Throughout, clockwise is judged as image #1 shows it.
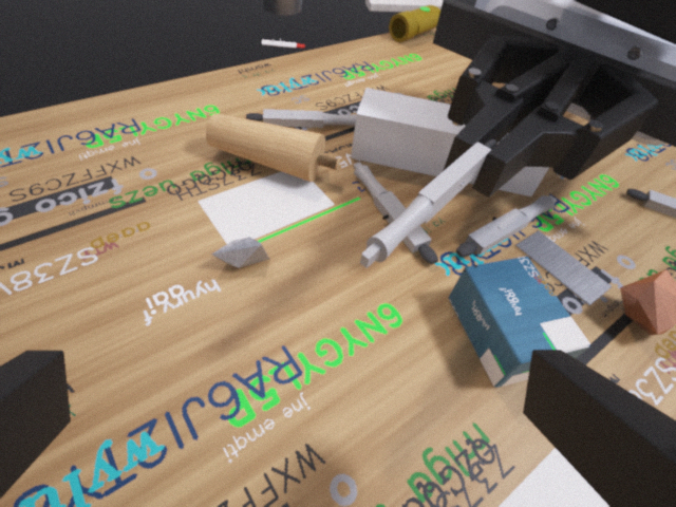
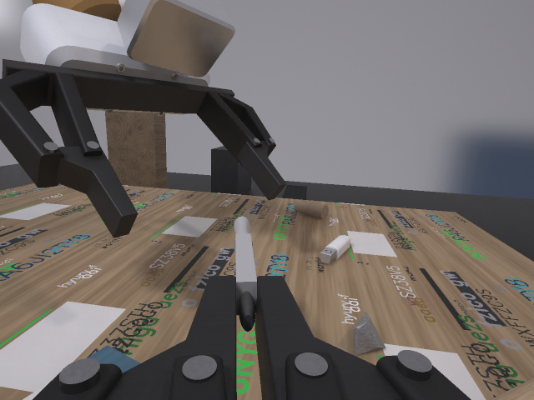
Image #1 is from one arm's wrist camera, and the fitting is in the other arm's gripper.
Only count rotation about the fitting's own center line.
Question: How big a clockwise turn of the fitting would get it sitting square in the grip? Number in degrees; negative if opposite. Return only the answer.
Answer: -1.5
